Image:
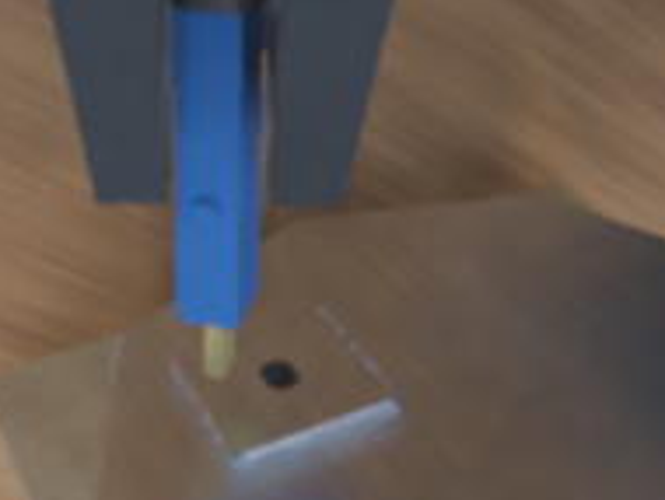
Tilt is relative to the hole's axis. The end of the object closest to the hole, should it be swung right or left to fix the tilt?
It should be swung right.
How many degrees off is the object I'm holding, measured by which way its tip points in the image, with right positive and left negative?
-8.6°
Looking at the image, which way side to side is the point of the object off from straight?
Left
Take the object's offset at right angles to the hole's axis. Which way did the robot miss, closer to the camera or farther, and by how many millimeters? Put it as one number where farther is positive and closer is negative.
-2 mm
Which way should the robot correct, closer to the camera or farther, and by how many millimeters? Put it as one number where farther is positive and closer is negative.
+2 mm
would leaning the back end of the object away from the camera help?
no
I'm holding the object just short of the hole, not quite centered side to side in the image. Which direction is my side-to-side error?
Leftward.
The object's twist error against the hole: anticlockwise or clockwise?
The twist error is clockwise.
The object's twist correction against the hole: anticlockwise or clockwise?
The twist correction is anticlockwise.
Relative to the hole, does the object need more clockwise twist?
No.
